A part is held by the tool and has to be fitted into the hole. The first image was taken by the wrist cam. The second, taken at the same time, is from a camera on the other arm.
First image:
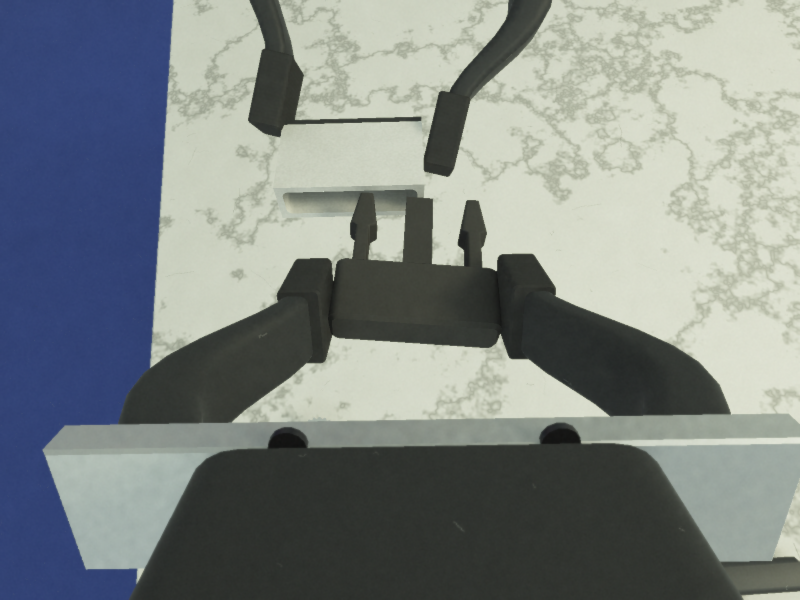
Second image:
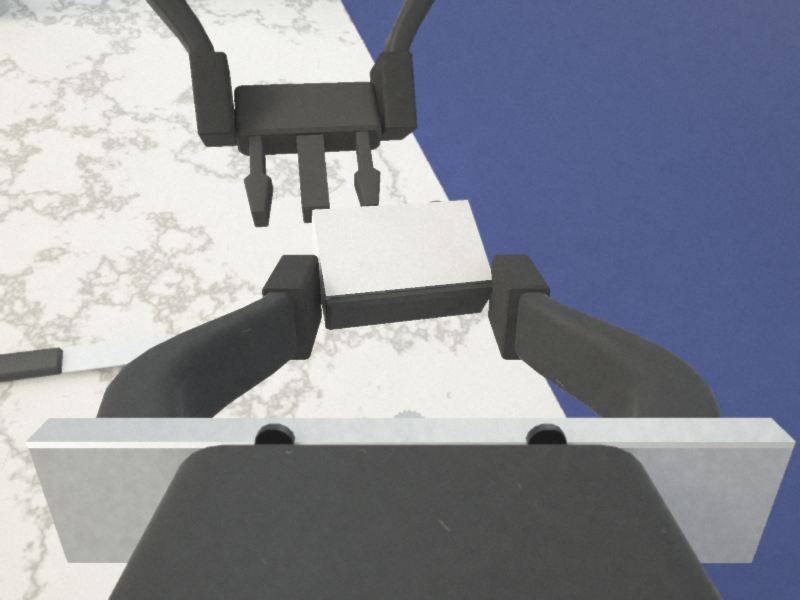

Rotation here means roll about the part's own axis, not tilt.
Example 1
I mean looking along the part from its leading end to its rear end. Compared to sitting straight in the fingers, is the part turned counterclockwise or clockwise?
Counterclockwise
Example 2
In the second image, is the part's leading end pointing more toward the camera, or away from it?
Toward
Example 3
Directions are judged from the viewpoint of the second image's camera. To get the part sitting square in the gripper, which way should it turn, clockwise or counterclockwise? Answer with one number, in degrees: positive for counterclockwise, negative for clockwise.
-4
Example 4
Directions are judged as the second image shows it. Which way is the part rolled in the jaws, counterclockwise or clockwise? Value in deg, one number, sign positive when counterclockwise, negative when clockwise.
4
